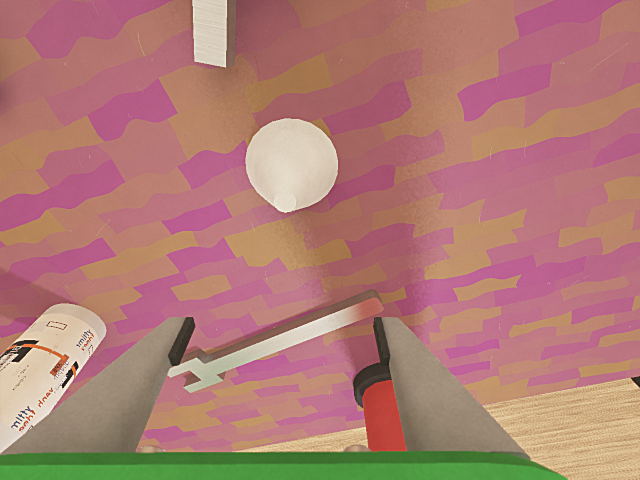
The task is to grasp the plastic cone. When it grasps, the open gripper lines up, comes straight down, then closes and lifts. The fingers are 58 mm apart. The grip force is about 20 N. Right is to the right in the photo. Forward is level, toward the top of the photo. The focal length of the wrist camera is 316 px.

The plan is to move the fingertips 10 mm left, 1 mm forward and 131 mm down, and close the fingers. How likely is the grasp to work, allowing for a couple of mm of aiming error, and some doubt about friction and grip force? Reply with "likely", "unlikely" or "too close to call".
unlikely

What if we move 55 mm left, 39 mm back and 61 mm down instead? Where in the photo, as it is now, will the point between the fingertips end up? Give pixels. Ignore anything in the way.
(199, 288)

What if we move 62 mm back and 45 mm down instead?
(298, 340)

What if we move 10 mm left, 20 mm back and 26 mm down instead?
(269, 310)

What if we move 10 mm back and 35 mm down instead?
(292, 277)

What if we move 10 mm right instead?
(315, 320)

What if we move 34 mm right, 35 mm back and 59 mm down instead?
(359, 285)

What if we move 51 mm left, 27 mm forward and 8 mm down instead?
(111, 239)

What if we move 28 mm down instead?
(290, 269)
